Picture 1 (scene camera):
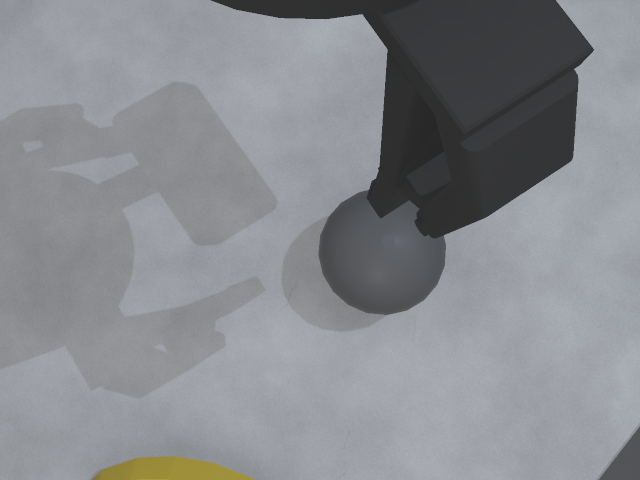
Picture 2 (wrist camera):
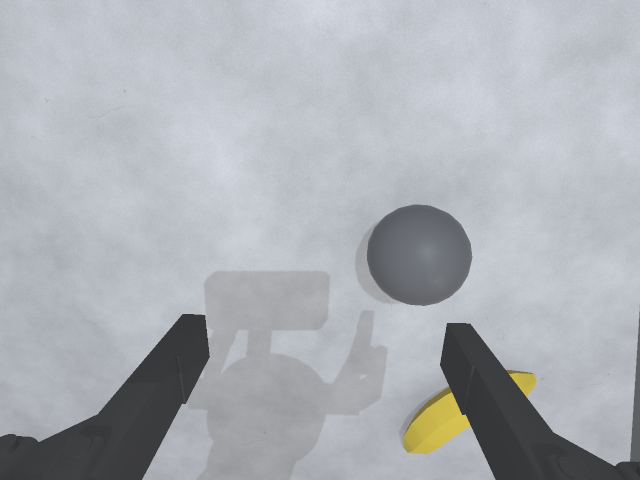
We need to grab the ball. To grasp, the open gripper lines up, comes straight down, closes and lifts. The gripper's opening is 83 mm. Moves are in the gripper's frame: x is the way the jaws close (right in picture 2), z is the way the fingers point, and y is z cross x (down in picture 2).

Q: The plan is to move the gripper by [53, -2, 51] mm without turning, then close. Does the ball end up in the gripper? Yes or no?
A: No

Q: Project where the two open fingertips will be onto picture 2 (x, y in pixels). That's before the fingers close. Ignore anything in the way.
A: [349, 274] and [519, 279]

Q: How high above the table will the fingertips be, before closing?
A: 64 mm

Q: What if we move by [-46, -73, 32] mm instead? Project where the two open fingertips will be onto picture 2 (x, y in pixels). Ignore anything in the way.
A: [98, 116] and [319, 121]

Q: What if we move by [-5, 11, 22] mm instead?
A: [216, 327] and [410, 333]

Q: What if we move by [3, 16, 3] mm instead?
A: [223, 367] and [443, 375]

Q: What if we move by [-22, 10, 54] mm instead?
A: [202, 287] and [363, 292]

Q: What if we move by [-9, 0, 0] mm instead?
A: [183, 335] and [417, 343]

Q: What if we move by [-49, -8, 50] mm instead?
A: [142, 257] and [310, 262]

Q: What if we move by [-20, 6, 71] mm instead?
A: [216, 268] and [364, 272]

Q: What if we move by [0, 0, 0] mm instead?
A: [207, 336] and [443, 344]
